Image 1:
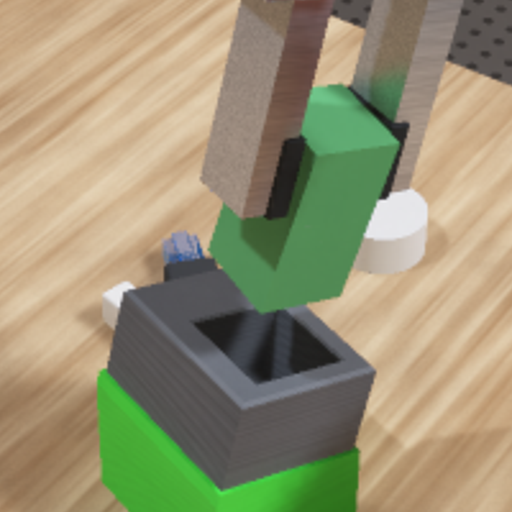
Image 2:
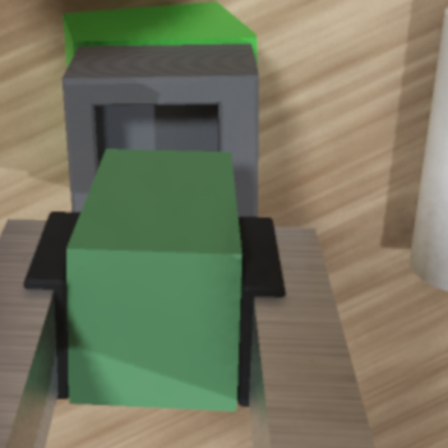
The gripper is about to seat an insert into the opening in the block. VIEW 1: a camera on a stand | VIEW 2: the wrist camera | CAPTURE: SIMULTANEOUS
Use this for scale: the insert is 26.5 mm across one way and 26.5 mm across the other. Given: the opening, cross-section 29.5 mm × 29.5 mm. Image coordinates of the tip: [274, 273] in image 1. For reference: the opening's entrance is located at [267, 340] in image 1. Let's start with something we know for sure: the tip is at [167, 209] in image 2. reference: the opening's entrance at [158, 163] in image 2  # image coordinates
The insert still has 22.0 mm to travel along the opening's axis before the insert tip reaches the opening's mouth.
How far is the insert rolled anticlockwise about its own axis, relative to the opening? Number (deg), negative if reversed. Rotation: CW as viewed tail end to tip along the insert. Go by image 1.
-2
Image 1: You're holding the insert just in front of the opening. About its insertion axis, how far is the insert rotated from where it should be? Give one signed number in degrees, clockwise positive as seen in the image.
+2°
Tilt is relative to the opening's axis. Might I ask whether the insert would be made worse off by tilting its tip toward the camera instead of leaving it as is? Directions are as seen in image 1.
No
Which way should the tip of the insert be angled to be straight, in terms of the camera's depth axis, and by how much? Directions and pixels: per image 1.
Toward the camera, 4°
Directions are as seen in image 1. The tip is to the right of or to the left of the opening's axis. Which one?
left
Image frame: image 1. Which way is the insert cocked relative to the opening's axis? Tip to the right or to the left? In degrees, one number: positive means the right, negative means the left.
-4
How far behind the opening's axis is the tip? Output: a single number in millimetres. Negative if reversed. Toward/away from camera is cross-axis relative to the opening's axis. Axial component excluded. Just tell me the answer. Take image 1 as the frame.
-1
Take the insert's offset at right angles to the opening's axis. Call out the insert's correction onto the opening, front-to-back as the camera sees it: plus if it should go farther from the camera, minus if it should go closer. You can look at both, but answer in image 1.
+1 mm
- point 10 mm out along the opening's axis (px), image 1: [275, 310]
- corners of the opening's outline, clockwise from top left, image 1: [193, 321], [278, 300], [342, 359], [256, 383]
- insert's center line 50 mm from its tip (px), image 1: [329, 121]
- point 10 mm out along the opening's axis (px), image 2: [156, 181]
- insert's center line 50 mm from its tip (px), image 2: [153, 327]
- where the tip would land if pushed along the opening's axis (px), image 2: [171, 166]
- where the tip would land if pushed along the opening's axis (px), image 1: [257, 340]
